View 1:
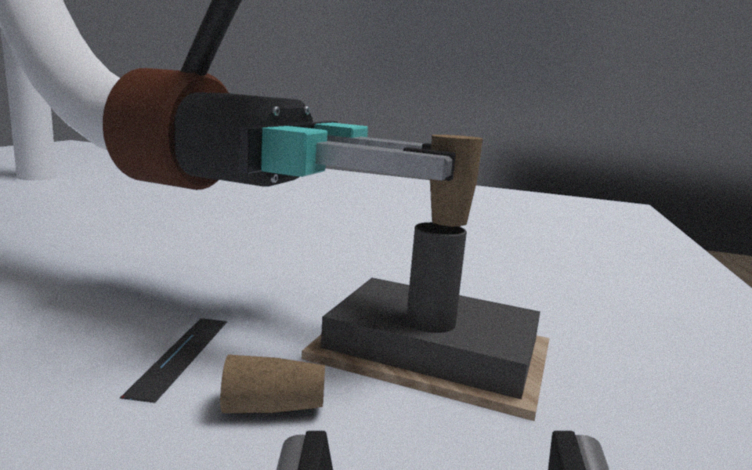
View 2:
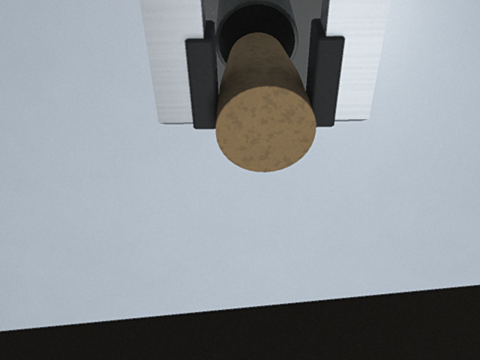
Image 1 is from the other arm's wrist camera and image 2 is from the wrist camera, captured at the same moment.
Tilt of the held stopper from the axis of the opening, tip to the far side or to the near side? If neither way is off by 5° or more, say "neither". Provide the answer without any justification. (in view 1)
neither
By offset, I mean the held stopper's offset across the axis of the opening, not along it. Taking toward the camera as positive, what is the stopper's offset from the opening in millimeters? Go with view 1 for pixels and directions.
1.0 mm
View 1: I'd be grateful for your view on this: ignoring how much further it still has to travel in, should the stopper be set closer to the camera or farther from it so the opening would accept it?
farther
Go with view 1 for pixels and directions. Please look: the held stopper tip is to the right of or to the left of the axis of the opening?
right
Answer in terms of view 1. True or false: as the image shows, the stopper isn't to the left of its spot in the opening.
True
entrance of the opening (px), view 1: (440, 228)
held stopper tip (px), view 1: (449, 222)
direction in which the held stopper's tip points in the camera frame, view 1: [-0.06, 0.97, 0.23]
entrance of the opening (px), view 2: (256, 42)
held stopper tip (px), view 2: (257, 60)
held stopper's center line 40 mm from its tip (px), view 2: (264, 123)
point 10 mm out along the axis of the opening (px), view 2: (257, 55)
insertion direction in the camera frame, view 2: [-0.01, -0.64, 0.77]
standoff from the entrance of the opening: 0.0039 m
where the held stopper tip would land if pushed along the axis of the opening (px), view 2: (256, 55)
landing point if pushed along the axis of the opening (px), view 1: (448, 229)
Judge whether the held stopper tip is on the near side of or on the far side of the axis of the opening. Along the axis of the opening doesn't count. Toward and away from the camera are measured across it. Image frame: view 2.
far side
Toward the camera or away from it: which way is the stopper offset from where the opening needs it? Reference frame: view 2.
Away
